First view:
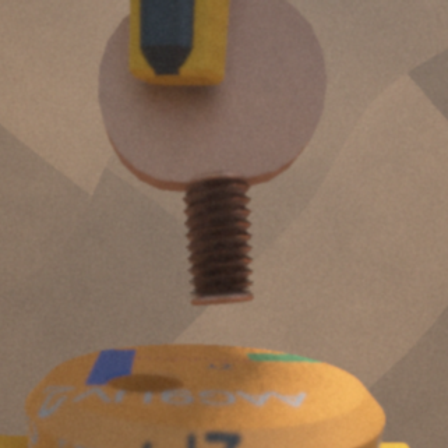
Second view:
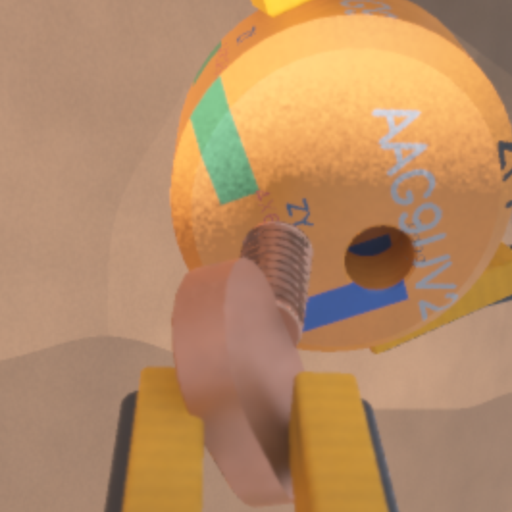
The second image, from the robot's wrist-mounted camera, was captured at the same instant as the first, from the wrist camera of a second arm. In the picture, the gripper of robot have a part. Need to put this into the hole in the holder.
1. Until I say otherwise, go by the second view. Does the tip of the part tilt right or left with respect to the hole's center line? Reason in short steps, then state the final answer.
Tip at [277, 250]
20 mm back along its center line: [254, 379]
If it were straight, that would be at [287, 352]
The difference has a component of 40.5 px left
At about 10.83 px/mm, that's 40.5 / 10.83 = 3.7 mm
Its tail end leans asin(3.7 / 20) = 11° that way, so its tip points right
Answer: right
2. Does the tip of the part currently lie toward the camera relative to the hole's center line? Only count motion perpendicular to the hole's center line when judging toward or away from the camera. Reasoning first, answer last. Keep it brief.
The second view: tip at [277, 250], hole at [379, 260]
The first view: tip at [222, 302], hole at [145, 380]
Let g be the gap along the axis, d the offset away from the second view's camera, and s the offset to the right in the second view
s ≈ -11.1 mm
In the second view it looks -4.5 mm out along the axis: 0.48 g + 0.87 d + 0.1 s = -4.5
In the first view it looks 9.4 mm out along the axis: 0.97 g + 0.04 d - 0.26 s = 9.4
Solving: g = 7.0 mm, d = -7.8 mm
Answer: yes
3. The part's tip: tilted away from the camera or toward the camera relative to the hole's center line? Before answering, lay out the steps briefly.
Tip at [277, 250]
20 mm back along its center line: [254, 379]
If it were straight, that would be at [287, 352]
The difference has a component of 21.5 px away from the camera
At about 9.08 px/mm, that's 21.5 / 9.08 = 2.4 mm
Its tail end leans asin(2.4 / 20) = 7° that way, so its tip points toward the camera
Answer: toward
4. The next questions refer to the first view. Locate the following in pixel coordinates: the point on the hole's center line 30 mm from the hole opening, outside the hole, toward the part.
[144, 36]
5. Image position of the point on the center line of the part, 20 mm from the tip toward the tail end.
[211, 112]
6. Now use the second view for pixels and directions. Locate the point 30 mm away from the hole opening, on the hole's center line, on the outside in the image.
[425, 413]
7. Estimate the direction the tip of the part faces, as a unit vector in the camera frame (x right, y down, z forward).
[0.12, -0.77, 0.62]
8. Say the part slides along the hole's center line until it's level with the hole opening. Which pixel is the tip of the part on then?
[274, 222]
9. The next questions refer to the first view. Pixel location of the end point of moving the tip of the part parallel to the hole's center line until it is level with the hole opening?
[219, 360]
